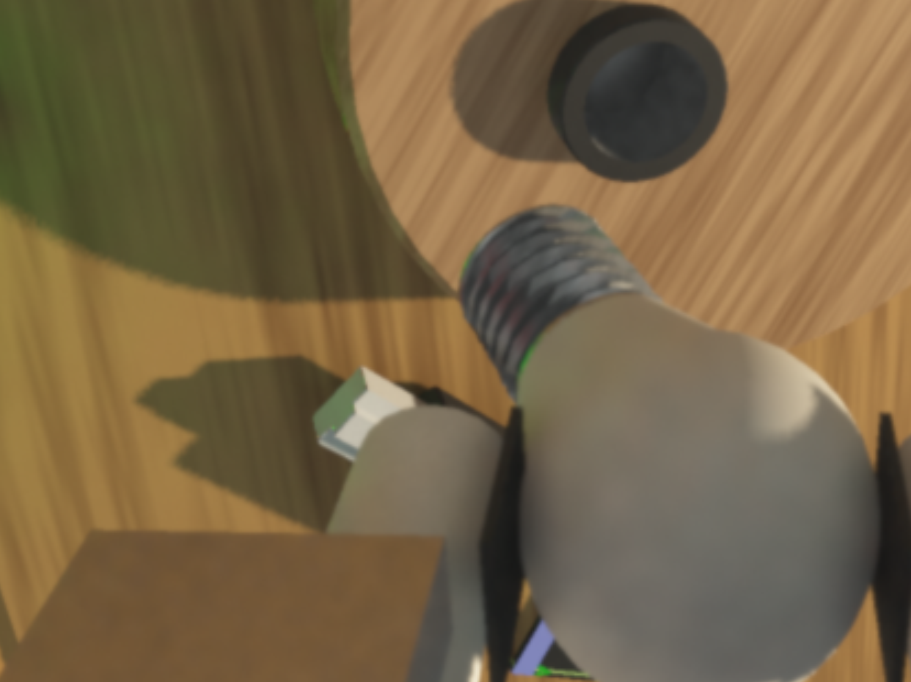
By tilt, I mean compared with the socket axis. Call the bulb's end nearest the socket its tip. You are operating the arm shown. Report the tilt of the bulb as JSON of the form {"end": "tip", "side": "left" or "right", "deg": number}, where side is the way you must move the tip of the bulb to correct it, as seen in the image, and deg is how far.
{"end": "tip", "side": "right", "deg": 6}
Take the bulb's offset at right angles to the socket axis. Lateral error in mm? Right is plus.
-28 mm
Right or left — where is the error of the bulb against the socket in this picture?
Left
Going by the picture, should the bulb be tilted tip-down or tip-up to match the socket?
tip-down
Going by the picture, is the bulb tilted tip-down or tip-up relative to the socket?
tip-up
